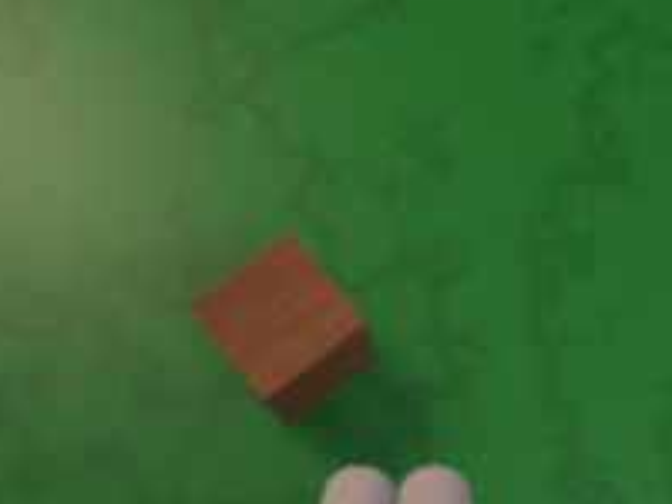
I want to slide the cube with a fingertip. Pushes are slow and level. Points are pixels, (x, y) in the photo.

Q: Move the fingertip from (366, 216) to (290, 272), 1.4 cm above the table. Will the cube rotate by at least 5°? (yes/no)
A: yes
